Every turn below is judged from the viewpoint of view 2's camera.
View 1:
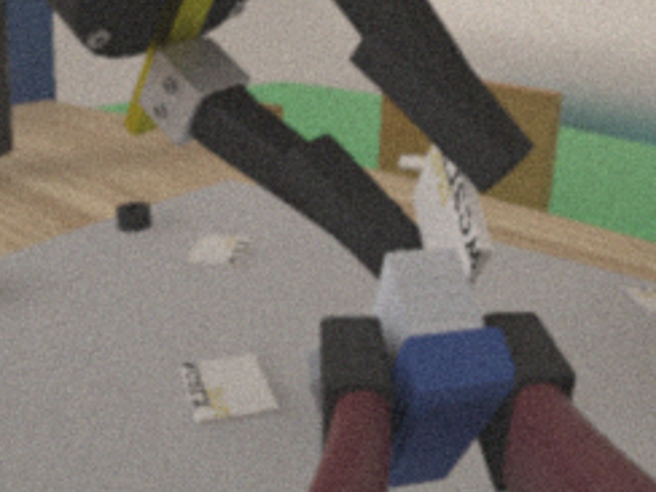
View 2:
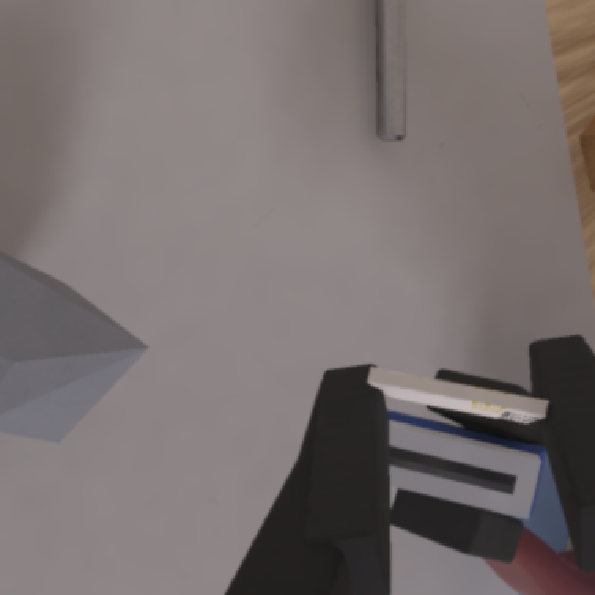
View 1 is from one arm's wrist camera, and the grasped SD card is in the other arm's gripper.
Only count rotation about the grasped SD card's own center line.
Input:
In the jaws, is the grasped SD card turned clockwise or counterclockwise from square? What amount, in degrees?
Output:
19° clockwise

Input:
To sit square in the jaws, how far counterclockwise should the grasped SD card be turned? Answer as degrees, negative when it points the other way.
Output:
19

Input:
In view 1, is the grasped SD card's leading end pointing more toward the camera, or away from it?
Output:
Toward
